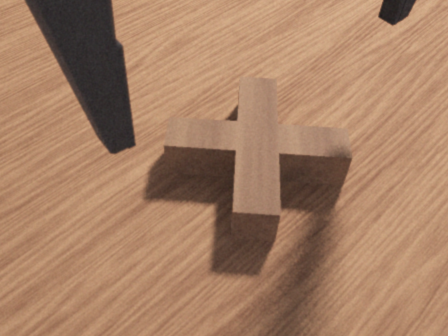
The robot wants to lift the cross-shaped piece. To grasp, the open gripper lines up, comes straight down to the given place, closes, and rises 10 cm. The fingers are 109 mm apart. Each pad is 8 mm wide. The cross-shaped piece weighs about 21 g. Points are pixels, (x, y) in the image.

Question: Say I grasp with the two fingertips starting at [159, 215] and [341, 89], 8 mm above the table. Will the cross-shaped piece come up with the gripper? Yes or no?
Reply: Yes
